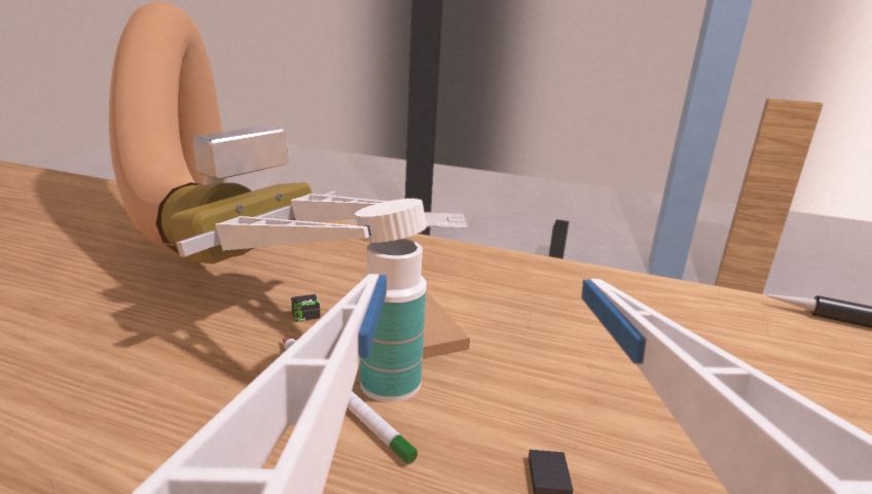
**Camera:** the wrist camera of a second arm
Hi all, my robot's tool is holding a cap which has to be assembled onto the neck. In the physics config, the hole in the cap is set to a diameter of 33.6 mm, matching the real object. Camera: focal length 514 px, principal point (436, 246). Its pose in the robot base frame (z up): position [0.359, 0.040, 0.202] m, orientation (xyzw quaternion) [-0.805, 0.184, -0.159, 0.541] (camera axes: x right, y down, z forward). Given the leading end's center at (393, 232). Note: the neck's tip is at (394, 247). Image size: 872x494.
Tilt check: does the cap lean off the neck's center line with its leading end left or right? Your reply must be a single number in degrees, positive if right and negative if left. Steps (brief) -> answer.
Leading end at (393, 232)
10 mm back along its center line: (390, 215)
If it were straight, that would be at (393, 215)
The difference has a component of 3.9 px left
At about 1.74 px/mm, that's 3.9 / 1.74 = 2.2 mm
Its back end leans asin(2.2 / 10) = 13° that way, so its leading end points right
Answer: 13
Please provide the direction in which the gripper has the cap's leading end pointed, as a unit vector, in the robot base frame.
[0.16, -0.18, -0.97]
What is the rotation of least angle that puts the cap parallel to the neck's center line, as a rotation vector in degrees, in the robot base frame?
[11, 9, 0]
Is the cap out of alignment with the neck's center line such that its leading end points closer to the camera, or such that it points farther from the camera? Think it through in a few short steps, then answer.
Leading end at (393, 232)
10 mm back along its center line: (390, 215)
If it were straight, that would be at (393, 215)
The difference has a component of 0.6 px farther from the camera
At about 0.54 px/mm, that's 0.6 / 0.54 = 1.1 mm
Its back end leans asin(1.1 / 10) = 6° that way, so its leading end points closer to the camera
Answer: Closer
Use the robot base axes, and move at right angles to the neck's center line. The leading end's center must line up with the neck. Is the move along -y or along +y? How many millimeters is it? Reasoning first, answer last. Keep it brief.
Move right ≈ 1.0 mm, along [0.91, -0.41, 0.00]
Move farther from the camera ≈ -7.0 mm, along [0.41, 0.91, 0.00]
y: 1.0 × -0.41 + -7.0 × 0.91 = -6.8 mm
Answer: 6.8 mm -y
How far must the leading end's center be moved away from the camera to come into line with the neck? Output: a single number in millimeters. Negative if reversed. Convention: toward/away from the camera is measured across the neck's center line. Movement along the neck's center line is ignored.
-7.0
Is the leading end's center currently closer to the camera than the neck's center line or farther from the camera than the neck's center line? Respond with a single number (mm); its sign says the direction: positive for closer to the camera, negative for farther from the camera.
-7.0
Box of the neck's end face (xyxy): [367, 237, 421, 257]
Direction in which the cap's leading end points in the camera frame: [0.17, 0.95, 0.27]
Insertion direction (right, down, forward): [-0.06, 0.93, 0.36]
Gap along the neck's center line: 6.5 mm
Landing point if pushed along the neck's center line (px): (393, 242)
